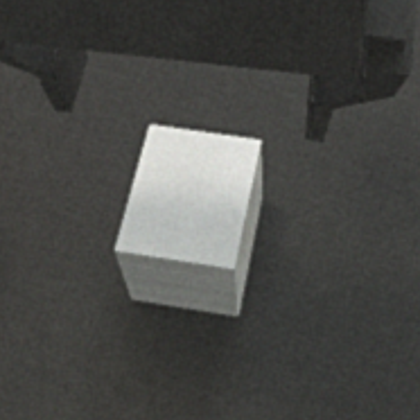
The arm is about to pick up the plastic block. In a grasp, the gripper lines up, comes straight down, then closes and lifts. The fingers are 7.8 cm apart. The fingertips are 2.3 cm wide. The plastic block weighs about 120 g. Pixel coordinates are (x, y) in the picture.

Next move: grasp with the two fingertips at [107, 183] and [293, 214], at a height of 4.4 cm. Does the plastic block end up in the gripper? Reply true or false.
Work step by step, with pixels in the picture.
Way in: clear.
The fingers overlap it by 0.4 cm from their tips.
Width at the pads: 4.6 cm
Once gripped, the pads press on it head-on.
Weight: about 120 g
Center of mass: [194, 221], 0.1 cm horizontally from the middle of where it's gripped
The pads can hold that.
Answer: true
